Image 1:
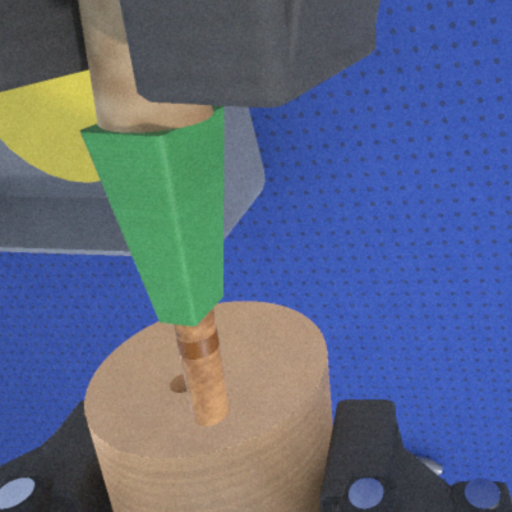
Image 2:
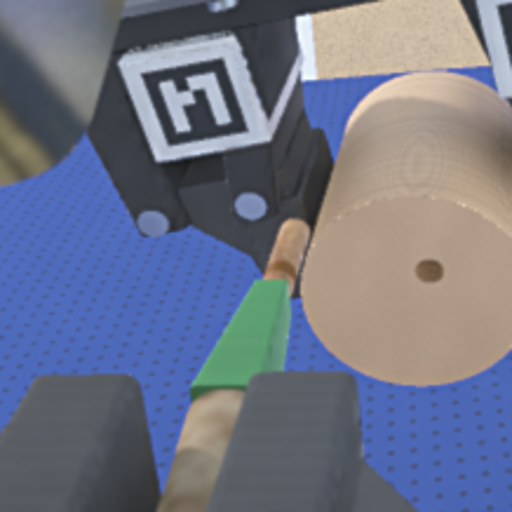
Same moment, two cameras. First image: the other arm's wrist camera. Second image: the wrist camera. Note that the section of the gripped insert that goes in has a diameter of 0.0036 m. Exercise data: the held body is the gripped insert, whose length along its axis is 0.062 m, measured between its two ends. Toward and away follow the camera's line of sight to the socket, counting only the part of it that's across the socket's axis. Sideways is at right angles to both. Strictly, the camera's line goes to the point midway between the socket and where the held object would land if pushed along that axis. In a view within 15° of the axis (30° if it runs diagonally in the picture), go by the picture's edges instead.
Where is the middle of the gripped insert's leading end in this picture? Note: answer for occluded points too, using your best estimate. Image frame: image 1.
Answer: (211, 413)
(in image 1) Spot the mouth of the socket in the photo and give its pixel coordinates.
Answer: (185, 382)
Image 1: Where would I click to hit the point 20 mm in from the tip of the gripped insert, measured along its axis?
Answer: (178, 233)
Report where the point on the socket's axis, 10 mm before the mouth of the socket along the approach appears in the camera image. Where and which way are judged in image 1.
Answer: (173, 321)
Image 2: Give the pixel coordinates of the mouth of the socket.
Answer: (429, 271)
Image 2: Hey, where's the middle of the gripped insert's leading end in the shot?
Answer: (295, 230)
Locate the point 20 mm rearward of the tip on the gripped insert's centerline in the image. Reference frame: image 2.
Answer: (256, 347)
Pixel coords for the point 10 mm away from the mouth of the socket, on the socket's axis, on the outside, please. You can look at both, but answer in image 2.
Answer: (423, 320)
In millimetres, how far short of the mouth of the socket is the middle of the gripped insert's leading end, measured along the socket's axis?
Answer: 12 mm
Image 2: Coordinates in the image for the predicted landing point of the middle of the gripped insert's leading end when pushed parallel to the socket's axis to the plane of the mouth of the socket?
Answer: (313, 176)
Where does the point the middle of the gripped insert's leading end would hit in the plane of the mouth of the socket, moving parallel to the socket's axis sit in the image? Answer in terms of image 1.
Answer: (227, 499)
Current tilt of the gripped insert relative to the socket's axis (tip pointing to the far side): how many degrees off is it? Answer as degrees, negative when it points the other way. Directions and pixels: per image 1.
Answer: 0
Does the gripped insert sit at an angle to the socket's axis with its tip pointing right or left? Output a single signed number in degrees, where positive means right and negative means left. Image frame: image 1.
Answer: 0
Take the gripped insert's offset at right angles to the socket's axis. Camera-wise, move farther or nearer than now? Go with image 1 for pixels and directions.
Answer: Farther
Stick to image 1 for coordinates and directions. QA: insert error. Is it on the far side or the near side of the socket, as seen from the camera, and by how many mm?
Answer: Near side, 21 mm
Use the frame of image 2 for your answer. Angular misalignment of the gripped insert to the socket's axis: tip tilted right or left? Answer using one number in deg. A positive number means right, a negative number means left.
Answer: 0
